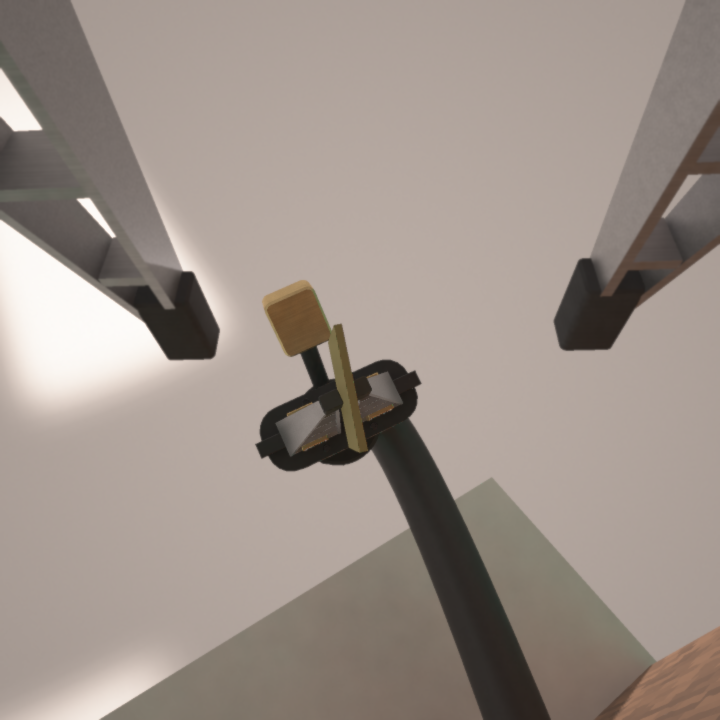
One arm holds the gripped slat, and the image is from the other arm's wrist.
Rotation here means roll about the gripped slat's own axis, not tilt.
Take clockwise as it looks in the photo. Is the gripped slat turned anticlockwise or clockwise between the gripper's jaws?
clockwise
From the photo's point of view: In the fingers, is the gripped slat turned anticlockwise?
no
